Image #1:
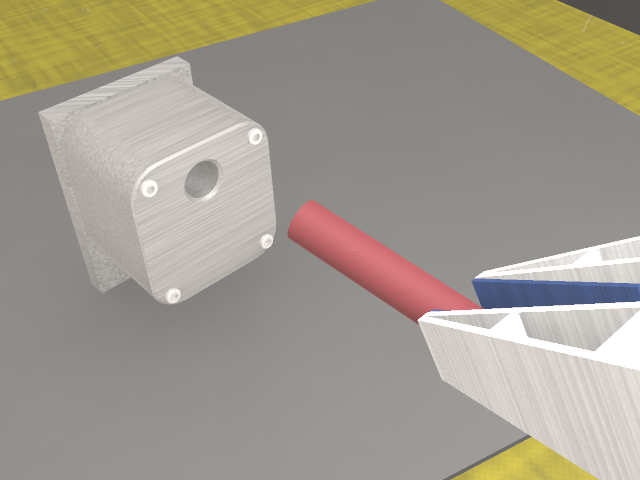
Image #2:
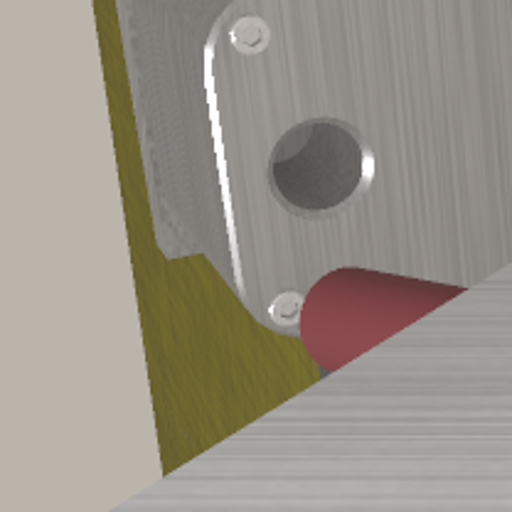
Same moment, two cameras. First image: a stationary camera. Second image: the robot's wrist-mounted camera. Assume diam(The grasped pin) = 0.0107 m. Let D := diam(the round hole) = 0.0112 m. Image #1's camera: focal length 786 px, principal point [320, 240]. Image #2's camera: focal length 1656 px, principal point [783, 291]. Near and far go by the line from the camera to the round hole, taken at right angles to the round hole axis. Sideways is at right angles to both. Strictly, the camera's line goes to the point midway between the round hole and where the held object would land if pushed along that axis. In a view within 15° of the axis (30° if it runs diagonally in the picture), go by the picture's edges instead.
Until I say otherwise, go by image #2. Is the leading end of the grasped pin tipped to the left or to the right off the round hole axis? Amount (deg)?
left, 13°

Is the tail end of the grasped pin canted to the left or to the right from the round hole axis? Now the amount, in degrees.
right, 13°

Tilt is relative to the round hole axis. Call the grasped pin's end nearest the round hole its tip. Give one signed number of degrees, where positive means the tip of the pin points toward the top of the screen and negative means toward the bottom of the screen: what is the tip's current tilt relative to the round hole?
-11
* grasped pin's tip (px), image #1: [301, 219]
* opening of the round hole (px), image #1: [204, 181]
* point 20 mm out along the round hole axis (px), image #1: [248, 212]
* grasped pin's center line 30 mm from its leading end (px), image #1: [408, 288]
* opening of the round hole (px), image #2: [321, 169]
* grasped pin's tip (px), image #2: [348, 320]
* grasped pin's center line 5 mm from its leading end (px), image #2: [374, 326]
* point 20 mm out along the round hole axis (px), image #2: [376, 220]
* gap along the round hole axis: 42.9 mm
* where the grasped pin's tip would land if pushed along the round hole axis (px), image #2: [233, 191]
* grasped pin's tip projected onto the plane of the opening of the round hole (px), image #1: [196, 149]
